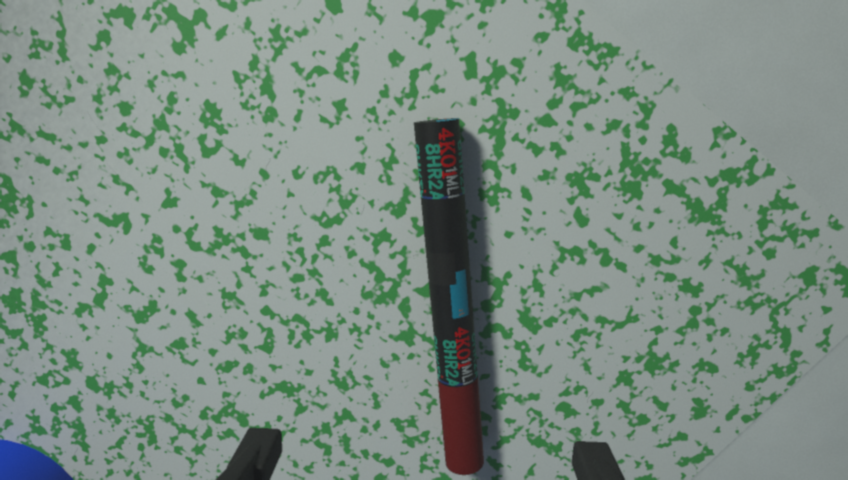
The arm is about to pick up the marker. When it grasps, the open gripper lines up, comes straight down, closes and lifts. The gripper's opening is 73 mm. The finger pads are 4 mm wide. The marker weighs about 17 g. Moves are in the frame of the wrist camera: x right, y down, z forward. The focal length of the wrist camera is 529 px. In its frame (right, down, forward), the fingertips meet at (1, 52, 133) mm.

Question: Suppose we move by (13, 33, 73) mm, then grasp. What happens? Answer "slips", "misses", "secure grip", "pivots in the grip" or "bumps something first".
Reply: misses
